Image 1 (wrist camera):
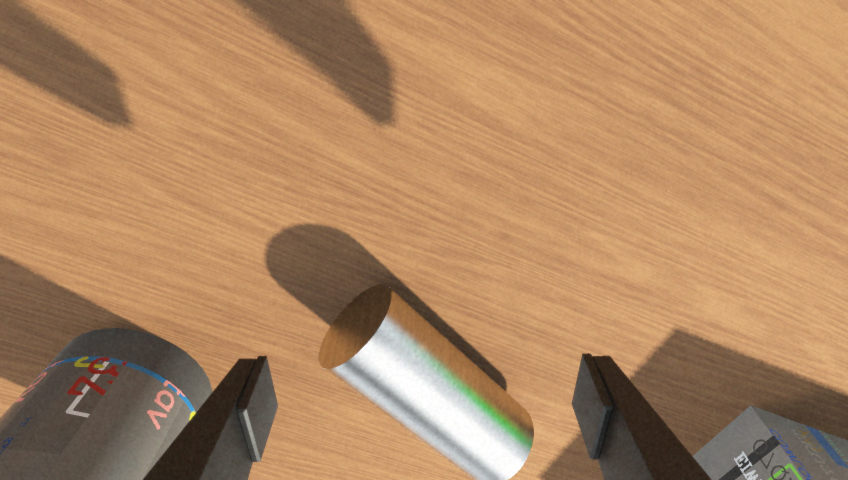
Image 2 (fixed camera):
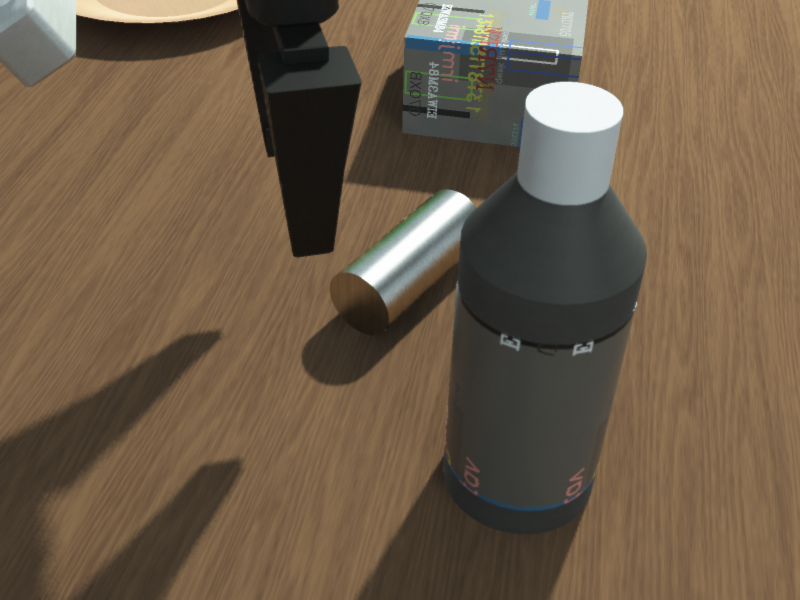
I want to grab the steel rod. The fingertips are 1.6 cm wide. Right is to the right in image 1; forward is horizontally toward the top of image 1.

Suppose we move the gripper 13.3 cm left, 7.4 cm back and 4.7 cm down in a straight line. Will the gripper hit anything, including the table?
Yes
